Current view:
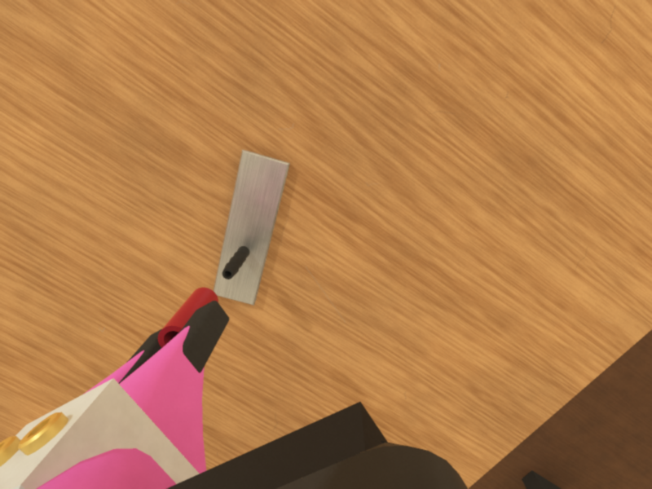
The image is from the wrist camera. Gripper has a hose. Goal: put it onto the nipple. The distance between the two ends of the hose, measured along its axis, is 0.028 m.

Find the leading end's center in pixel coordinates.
[205, 299]

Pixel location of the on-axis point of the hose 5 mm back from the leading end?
[200, 305]

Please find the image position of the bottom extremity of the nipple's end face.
[228, 279]

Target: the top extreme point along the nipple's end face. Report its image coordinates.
[227, 268]

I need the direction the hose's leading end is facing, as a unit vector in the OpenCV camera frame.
[0.02, -0.31, 0.95]

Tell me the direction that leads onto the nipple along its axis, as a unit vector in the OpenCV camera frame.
[0.02, -0.31, 0.95]

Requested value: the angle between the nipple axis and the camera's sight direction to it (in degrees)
28

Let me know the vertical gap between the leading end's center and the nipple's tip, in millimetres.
19.8

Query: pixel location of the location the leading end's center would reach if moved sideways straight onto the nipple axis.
[213, 294]

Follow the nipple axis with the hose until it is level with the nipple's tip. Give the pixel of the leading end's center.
[220, 278]

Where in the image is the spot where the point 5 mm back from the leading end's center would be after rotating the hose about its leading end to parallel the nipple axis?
[200, 305]

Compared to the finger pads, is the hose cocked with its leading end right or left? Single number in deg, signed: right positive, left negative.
0

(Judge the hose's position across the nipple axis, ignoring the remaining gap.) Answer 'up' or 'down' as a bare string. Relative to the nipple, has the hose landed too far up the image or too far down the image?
down

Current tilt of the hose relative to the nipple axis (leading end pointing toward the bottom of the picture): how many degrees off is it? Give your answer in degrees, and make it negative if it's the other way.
0
